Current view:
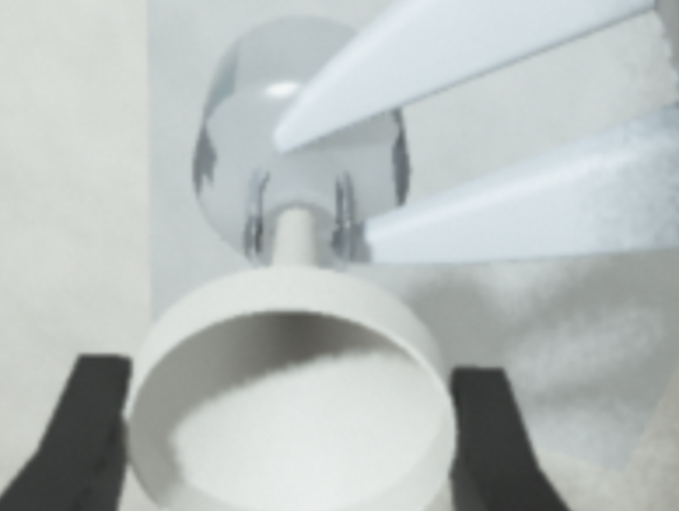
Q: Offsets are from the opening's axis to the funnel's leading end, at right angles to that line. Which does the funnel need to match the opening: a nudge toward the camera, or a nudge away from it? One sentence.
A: It needs a nudge away from the camera.
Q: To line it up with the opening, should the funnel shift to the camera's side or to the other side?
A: the other side
